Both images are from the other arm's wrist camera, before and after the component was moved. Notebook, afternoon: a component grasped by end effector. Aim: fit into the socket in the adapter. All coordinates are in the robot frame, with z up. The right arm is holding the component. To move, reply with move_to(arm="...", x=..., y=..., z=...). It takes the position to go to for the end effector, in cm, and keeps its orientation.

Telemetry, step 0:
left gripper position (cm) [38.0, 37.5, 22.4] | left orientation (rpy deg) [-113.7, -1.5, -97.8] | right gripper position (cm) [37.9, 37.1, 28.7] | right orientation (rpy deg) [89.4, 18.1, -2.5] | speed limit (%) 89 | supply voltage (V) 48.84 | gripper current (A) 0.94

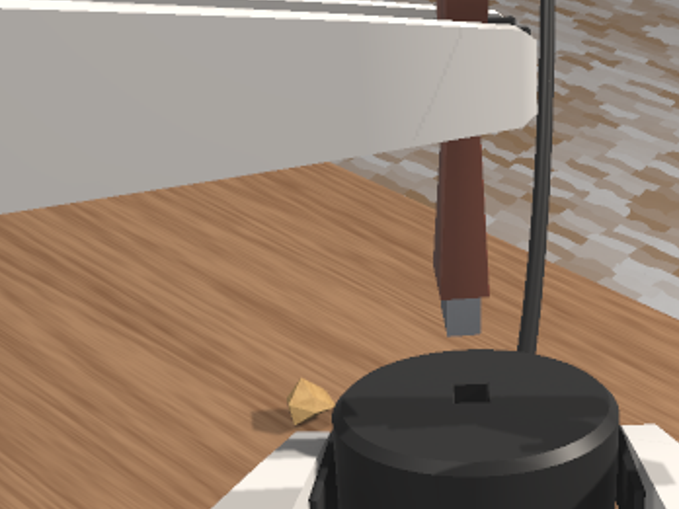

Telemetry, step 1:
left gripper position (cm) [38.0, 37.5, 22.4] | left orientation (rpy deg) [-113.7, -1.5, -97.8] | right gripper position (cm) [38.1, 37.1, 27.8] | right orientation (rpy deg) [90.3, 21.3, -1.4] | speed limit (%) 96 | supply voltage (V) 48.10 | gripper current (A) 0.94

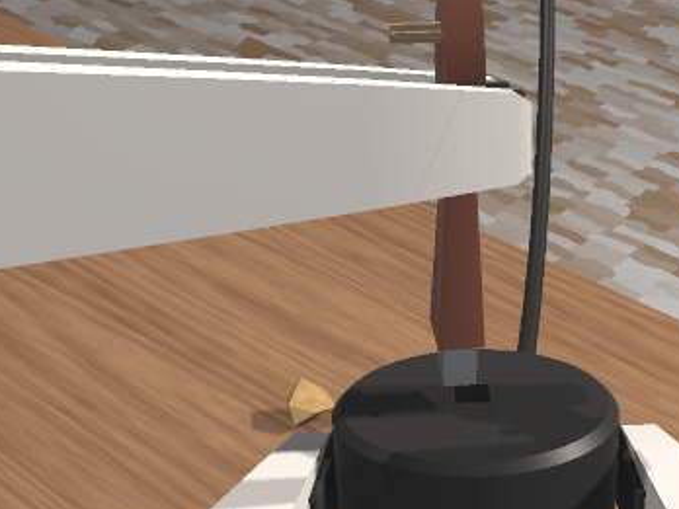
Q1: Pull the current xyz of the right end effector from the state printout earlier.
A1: [38.1, 37.1, 27.8]
